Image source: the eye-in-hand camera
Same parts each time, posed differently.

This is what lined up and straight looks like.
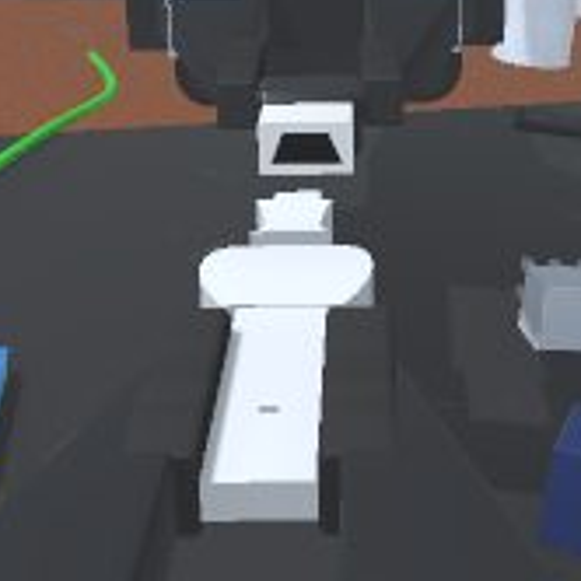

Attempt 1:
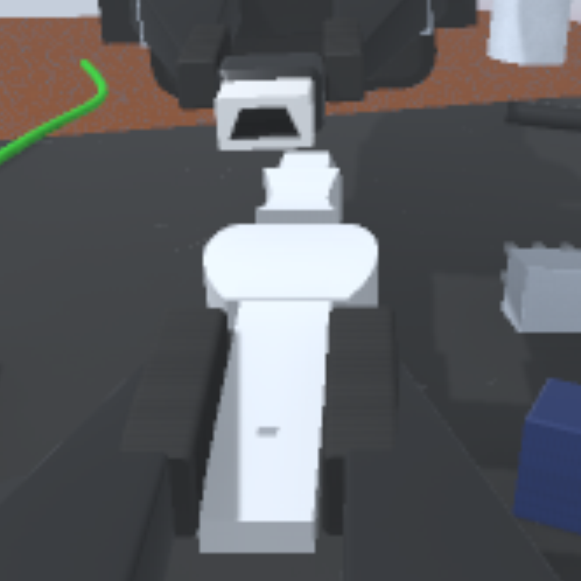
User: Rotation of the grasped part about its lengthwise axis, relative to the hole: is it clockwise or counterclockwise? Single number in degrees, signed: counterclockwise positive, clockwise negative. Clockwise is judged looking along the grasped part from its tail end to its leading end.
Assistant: -2
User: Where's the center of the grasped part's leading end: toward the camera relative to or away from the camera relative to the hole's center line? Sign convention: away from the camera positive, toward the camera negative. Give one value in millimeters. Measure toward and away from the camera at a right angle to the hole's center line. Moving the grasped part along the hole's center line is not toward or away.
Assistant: -3.7
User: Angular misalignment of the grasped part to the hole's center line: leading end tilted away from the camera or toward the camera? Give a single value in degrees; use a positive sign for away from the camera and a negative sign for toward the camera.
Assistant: -10
